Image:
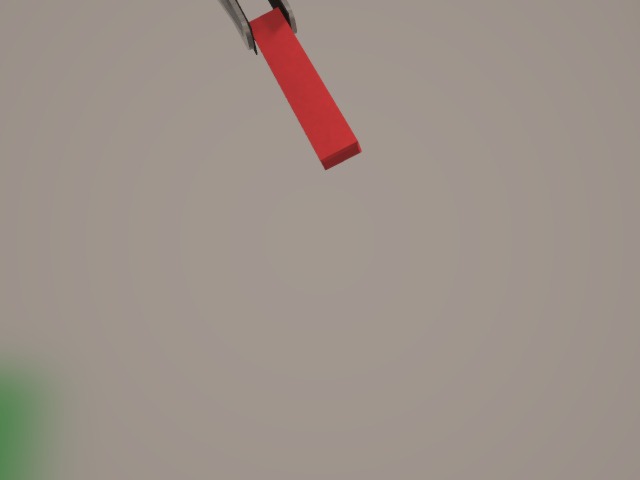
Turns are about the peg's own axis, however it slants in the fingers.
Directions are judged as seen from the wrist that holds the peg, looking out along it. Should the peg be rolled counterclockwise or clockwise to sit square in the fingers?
counterclockwise

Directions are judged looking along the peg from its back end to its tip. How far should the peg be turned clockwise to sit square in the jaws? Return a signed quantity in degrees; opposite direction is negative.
-10

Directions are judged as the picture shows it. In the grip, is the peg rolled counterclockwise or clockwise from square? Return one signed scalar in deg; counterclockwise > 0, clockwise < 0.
10
